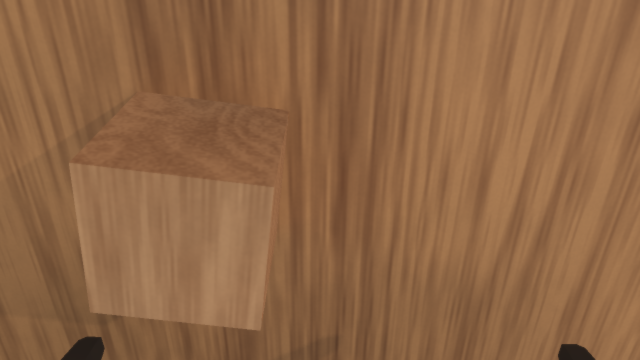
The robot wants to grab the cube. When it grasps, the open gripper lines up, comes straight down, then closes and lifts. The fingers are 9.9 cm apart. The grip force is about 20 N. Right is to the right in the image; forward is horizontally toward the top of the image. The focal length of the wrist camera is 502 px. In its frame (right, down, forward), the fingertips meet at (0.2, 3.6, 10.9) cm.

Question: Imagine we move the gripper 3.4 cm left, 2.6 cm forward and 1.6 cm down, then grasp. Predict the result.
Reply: It's held firmly, and lifts cleanly.

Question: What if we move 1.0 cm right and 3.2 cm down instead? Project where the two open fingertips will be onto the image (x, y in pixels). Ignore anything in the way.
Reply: (186, 253) and (552, 257)
